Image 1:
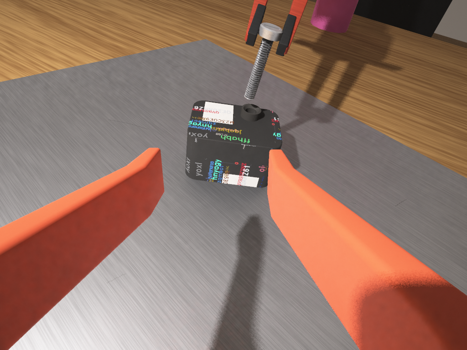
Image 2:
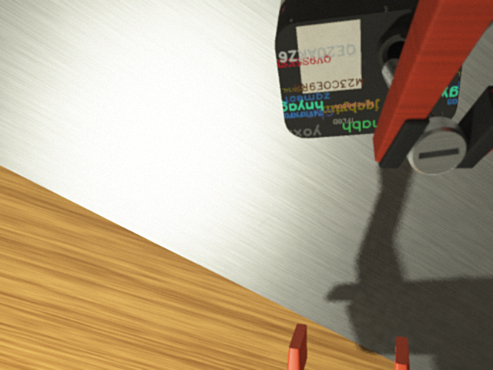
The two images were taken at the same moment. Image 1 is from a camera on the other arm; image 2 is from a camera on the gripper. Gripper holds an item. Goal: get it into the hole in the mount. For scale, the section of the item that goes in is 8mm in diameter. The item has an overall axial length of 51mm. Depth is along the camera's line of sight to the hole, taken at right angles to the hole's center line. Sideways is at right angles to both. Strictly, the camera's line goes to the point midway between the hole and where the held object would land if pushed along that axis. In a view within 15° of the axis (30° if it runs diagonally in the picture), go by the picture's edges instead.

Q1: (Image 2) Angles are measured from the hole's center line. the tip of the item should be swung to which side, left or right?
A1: right

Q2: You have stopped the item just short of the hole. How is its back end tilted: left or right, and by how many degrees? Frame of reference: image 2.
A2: Right, 6°

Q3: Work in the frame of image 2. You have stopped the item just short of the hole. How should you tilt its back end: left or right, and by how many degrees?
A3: Left, 6°

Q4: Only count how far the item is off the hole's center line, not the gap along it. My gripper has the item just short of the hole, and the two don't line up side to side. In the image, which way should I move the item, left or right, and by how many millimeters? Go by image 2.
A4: Right, 3.6 mm
